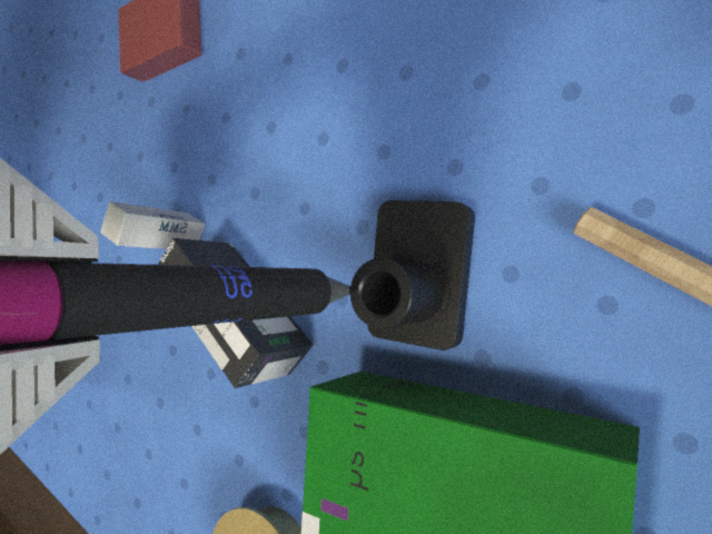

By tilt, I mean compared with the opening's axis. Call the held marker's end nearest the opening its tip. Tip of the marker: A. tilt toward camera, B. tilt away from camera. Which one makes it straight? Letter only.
B
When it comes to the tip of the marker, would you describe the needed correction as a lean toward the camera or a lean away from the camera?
Away
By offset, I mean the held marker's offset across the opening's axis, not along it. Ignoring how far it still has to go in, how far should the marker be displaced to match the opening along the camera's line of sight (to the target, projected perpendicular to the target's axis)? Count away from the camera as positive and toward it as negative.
-9.5 mm
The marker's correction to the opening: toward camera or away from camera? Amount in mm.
Toward camera, 9.5 mm.
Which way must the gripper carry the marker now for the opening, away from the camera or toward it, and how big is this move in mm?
Toward the camera, 9.5 mm.
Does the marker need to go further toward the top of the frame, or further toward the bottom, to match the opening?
Further toward the bottom
